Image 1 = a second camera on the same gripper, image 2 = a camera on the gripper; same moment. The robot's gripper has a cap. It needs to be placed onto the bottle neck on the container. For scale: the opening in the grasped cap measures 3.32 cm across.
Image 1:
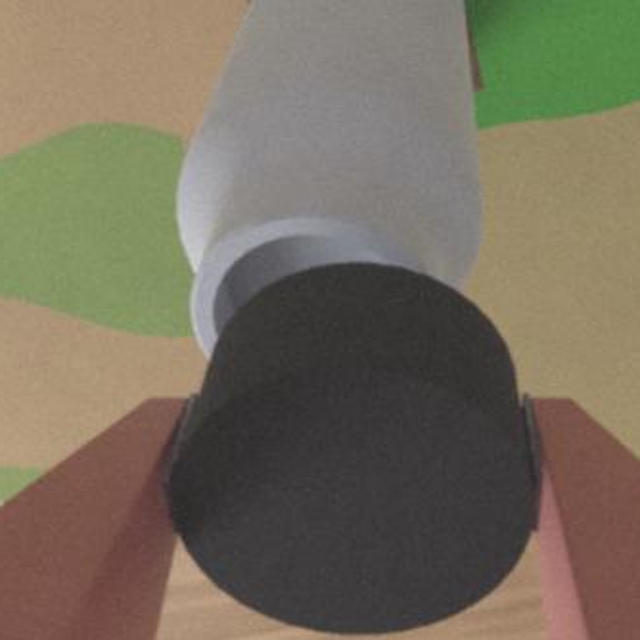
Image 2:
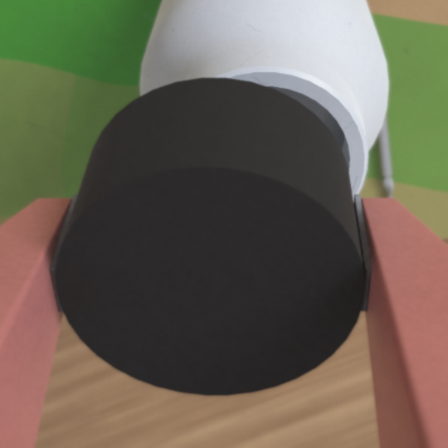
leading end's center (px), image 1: (363, 398)
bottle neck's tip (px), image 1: (316, 324)
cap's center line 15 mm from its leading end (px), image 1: (356, 483)
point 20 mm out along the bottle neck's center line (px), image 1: (300, 432)
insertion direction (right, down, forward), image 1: [0.01, -0.65, 0.76]
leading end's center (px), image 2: (219, 193)
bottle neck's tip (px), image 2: (264, 164)
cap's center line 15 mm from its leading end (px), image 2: (213, 265)
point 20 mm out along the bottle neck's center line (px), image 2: (265, 240)
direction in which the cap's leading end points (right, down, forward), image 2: [0.00, -0.59, 0.81]
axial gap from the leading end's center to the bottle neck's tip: 11.7 mm
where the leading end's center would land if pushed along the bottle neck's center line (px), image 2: (222, 152)
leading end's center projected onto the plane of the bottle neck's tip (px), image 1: (367, 337)
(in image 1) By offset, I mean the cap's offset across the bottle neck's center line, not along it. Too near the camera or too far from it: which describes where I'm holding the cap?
Too far from it.
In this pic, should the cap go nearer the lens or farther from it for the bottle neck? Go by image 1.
Nearer
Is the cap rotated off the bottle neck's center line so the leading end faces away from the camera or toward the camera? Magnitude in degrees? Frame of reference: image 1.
away, 4°
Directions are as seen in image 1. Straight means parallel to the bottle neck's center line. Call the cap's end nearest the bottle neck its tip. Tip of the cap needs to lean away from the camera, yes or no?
No
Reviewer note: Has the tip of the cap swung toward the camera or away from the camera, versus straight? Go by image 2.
The tip has swung 4° toward the camera.
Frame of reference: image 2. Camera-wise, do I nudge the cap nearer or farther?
farther
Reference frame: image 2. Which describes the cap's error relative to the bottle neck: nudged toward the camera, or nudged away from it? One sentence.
It's nudged toward the camera.
